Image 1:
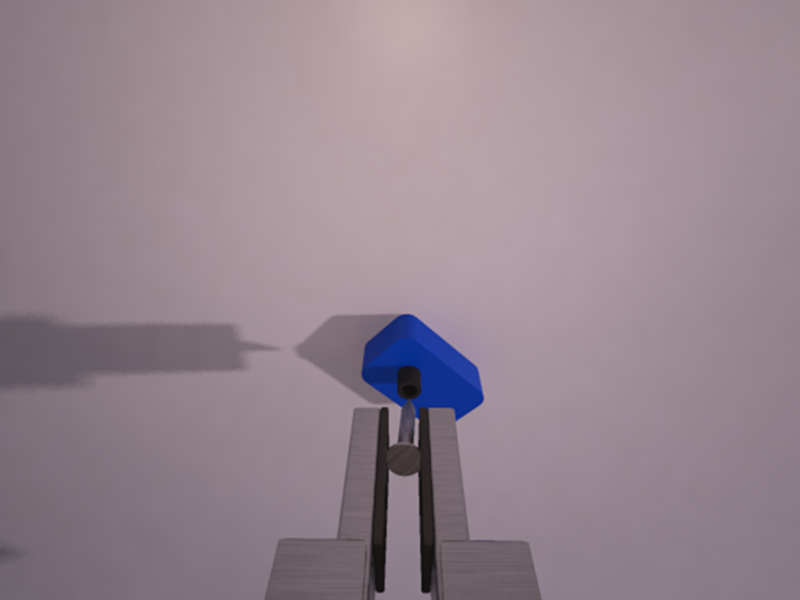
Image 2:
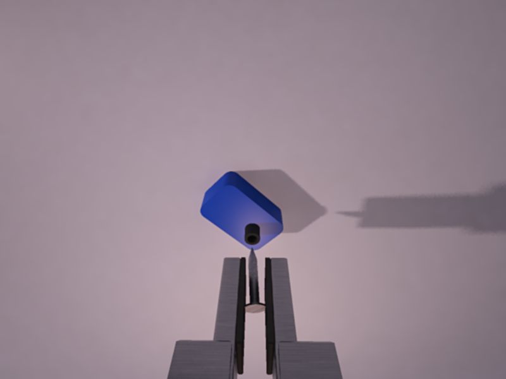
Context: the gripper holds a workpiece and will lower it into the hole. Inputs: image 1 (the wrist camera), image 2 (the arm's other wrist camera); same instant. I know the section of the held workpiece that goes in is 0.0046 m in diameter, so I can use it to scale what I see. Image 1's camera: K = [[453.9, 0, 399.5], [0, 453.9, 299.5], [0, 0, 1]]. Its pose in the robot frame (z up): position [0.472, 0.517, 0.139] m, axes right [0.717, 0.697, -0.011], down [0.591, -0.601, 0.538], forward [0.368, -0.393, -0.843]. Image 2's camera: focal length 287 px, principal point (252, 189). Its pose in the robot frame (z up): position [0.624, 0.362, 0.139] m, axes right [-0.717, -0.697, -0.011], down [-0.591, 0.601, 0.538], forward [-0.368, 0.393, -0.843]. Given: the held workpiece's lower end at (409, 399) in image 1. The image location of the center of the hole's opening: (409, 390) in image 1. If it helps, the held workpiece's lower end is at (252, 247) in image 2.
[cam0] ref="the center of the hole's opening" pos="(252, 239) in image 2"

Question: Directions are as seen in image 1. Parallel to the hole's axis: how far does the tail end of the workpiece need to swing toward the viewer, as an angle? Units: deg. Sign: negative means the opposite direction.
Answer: -15

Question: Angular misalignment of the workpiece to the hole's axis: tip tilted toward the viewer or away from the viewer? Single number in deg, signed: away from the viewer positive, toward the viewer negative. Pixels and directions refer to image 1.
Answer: +15

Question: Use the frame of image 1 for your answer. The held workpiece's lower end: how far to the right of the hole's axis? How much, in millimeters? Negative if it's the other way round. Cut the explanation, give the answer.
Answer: +0.1

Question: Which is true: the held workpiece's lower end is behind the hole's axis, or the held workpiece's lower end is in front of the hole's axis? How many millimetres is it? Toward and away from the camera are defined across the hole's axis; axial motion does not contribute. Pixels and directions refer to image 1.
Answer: 1.1 mm in front

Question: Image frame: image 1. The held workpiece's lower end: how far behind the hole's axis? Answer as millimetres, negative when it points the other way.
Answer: -1.1

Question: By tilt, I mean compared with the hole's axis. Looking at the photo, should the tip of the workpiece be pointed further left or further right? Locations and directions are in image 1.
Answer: It should be pointed further left.

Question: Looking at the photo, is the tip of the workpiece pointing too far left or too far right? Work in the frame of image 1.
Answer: It's pointing too far right.
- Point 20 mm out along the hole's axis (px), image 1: (409, 436)
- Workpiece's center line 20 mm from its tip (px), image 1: (406, 435)
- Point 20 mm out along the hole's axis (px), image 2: (251, 267)
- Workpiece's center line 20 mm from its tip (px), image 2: (253, 284)
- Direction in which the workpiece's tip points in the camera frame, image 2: [-0.04, -0.73, 0.68]
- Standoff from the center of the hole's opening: 5.5 mm
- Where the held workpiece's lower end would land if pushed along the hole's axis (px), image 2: (252, 240)
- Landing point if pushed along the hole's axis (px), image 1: (409, 388)

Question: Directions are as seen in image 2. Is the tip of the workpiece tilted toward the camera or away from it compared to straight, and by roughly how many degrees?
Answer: Toward the camera, 14°

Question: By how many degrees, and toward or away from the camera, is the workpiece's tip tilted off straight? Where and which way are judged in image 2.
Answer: 14 degrees, toward the camera.
